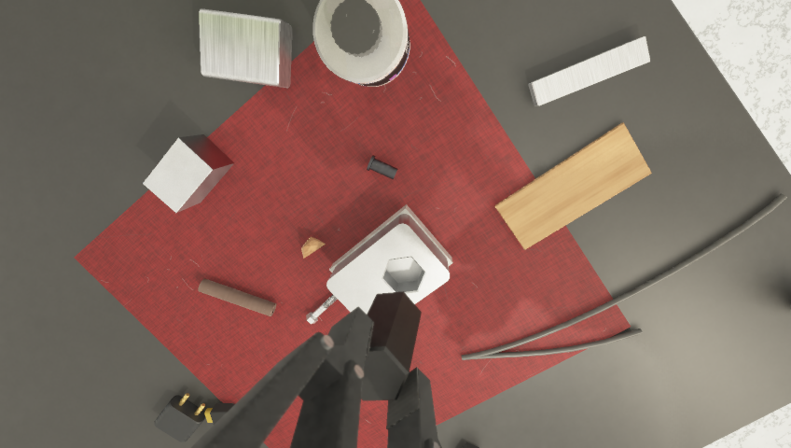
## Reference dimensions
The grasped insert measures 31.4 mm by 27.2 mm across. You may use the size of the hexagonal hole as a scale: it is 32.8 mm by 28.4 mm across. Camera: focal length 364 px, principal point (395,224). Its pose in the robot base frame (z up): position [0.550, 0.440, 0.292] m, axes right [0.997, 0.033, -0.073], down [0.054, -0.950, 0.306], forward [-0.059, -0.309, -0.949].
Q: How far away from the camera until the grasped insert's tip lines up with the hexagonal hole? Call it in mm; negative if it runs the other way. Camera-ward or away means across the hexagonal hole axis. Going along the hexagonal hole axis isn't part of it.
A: +11
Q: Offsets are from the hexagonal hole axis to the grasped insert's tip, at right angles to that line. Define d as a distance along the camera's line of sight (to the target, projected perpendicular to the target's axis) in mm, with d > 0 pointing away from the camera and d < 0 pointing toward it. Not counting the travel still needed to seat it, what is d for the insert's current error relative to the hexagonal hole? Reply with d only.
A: -11
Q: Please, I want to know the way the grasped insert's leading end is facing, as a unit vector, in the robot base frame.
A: [0.10, -0.02, -0.99]
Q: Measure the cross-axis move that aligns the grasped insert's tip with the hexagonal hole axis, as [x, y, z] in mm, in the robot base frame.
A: [1.9, -10.8, 0.0]
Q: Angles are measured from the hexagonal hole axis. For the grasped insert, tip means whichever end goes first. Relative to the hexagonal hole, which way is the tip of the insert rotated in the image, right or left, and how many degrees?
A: Right, 6 degrees
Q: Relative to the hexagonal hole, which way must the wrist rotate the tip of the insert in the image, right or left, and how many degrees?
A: Left, 6 degrees
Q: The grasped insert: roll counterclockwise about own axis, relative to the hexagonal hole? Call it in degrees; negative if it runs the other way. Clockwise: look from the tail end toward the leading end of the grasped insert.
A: 0
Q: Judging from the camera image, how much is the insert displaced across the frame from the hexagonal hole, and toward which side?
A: 3 mm toward the left
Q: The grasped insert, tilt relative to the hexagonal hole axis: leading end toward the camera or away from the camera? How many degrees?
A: away, 1 degree
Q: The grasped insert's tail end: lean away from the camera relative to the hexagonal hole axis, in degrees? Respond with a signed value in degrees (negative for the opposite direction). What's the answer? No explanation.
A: -1
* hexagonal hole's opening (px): (403,275)
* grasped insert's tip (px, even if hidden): (394,313)
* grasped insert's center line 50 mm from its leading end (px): (375,370)
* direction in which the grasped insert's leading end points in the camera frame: [0.17, -0.28, 0.95]
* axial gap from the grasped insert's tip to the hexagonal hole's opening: 71 mm
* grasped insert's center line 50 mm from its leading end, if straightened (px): (386,374)
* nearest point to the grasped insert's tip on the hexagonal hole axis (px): (397,329)
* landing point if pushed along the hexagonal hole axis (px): (401,262)
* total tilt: 6 degrees
